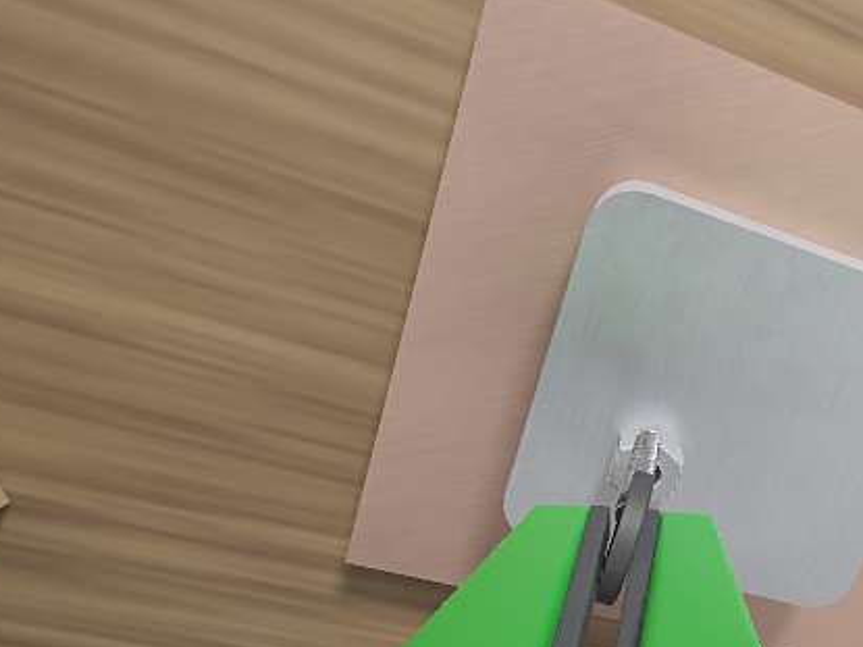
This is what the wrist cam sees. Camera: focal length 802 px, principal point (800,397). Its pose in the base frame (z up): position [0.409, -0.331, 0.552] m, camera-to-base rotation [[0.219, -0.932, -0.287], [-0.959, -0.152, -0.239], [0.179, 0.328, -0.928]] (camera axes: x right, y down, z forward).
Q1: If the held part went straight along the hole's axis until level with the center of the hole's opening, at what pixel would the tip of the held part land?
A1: (648,423)
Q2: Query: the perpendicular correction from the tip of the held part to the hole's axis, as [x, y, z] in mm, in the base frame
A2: [-9.1, -1.2, 0.0]
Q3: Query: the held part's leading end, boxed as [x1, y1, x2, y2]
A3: [635, 429, 660, 452]
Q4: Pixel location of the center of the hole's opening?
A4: (646,474)
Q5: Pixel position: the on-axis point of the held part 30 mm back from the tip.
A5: (624,535)
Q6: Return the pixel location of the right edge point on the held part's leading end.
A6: (660,441)
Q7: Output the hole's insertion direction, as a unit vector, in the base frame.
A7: [0.00, 0.00, -1.00]
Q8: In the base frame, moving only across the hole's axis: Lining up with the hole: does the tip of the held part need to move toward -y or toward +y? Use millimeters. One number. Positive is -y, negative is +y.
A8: +1.2
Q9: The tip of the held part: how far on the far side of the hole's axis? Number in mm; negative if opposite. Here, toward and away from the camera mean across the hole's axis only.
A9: -9.2
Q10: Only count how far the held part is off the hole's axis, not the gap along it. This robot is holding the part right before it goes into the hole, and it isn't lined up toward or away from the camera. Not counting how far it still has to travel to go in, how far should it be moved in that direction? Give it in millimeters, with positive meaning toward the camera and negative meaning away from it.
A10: -9.2 mm
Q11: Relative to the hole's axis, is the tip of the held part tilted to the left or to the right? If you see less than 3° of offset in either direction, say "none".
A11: right
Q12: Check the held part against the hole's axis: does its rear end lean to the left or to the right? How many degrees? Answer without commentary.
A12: left, 5°
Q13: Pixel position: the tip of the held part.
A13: (648,440)
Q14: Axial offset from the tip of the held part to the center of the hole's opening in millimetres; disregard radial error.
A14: 7.7 mm
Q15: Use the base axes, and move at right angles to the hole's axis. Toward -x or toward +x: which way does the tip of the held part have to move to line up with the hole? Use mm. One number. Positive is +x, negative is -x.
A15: -9.1
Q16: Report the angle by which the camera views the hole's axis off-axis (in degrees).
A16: 25°
